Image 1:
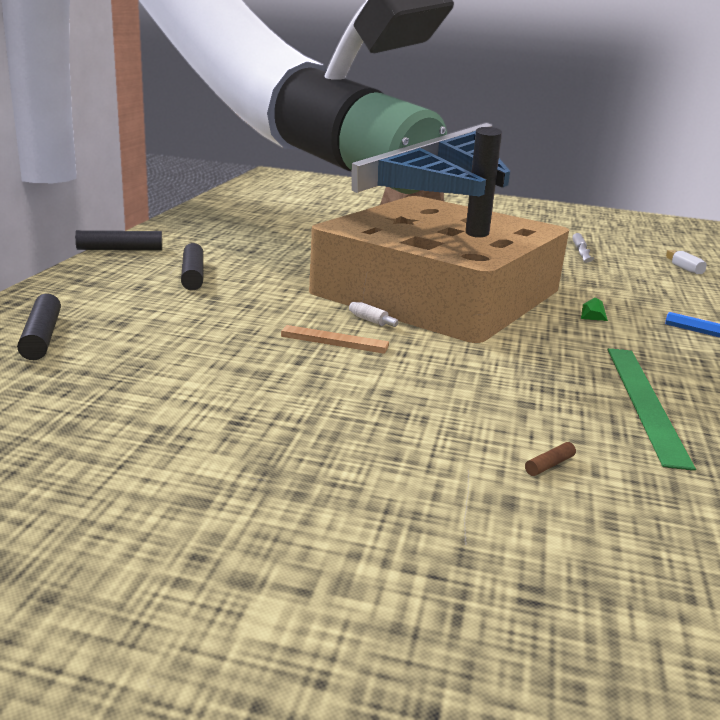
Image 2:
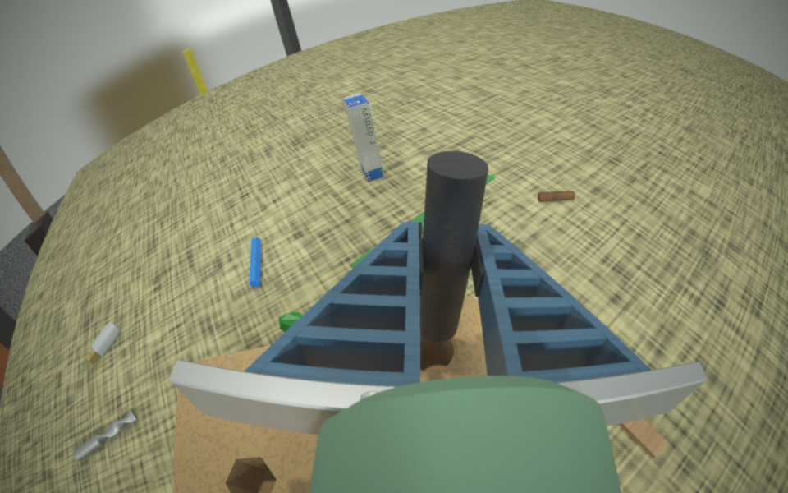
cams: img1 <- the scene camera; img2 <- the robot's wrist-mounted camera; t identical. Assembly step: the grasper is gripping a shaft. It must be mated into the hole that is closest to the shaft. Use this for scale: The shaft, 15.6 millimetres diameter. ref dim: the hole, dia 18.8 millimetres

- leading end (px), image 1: (477, 232)
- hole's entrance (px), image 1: (475, 256)
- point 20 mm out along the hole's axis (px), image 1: (479, 226)
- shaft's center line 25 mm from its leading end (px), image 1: (481, 195)
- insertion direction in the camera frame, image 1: [-0.07, 0.90, 0.42]
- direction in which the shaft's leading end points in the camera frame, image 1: [-0.02, 0.82, 0.58]
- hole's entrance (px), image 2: (431, 349)
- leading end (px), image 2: (437, 325)
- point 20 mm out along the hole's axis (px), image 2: (427, 325)
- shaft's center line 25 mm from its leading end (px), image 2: (443, 279)
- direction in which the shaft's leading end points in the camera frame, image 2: [0.00, 0.77, 0.64]
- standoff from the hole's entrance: 17.0 mm
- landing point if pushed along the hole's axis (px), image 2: (439, 345)
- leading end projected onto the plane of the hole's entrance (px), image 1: (473, 257)
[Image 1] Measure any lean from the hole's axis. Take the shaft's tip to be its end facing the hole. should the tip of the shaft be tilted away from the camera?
no
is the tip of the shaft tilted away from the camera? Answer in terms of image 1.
yes
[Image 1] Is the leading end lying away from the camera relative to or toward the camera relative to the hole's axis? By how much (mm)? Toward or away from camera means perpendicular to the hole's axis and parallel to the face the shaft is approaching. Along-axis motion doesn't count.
3.8 mm toward
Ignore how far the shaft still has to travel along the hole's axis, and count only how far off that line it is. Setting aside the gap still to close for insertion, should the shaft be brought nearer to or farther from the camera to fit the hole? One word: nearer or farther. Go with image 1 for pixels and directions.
farther
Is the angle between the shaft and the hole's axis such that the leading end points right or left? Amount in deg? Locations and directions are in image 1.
1° right
